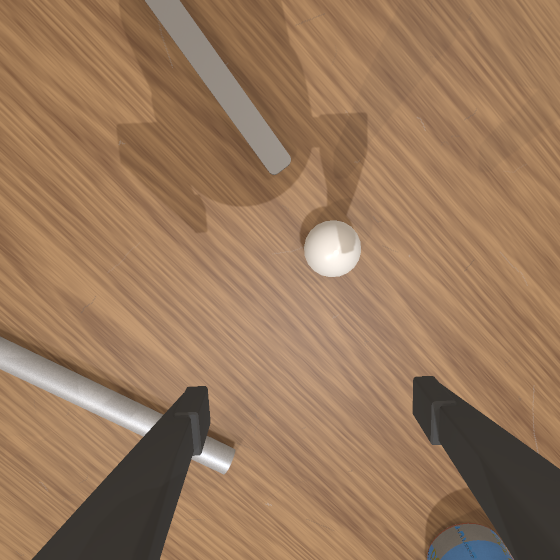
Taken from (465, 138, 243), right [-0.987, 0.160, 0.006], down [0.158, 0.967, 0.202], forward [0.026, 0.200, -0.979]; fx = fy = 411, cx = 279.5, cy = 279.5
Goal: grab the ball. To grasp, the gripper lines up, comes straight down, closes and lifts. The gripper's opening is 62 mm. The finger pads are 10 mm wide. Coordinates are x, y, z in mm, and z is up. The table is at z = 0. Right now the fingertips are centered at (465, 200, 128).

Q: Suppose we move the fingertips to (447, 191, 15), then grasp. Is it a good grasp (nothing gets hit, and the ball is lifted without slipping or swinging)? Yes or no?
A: No
